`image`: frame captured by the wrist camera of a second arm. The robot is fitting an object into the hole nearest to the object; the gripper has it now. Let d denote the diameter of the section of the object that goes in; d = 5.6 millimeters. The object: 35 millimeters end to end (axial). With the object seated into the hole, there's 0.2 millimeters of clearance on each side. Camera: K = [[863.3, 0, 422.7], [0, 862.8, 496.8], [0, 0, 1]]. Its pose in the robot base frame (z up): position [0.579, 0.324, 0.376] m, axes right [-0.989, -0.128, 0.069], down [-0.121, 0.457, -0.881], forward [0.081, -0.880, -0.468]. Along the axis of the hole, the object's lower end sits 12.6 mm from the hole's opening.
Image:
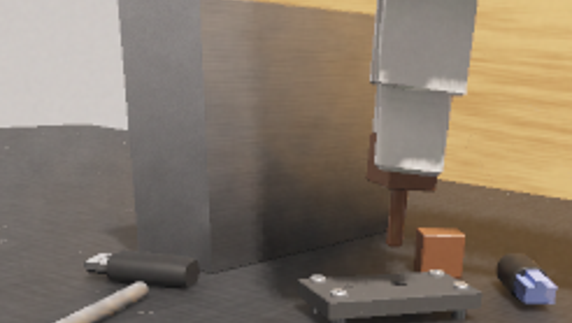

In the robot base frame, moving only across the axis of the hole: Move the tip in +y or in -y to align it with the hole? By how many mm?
Hard to tell from this view: somewhere between 5.0 mm -y and 7.0 mm +y. A closer look or another angle would help.
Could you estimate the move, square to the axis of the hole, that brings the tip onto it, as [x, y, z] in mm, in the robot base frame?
[-2.3, -0.5, 0.0]
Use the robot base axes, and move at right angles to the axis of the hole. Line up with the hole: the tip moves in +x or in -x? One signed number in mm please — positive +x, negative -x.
-2.3
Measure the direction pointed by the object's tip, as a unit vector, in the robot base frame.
[0.06, 0.01, -1.00]
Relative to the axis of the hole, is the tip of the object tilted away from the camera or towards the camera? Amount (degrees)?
Hard to tell from this view: probably between 14 deg towards and 19 deg away. I'd look again from closer, or from another side.
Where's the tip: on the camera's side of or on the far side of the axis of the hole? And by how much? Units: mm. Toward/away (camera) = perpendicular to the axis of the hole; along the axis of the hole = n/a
Can't tell exactly from this view: somewhere between 12.0 mm to the camera's side and 2.0 mm to the far side. A closer look or another angle would help.
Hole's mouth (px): (398, 283)
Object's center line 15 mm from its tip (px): (398, 201)
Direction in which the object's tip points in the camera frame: [-0.13, 0.88, 0.46]
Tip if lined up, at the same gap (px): (400, 246)
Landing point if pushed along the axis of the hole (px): (391, 283)
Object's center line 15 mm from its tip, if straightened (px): (396, 200)
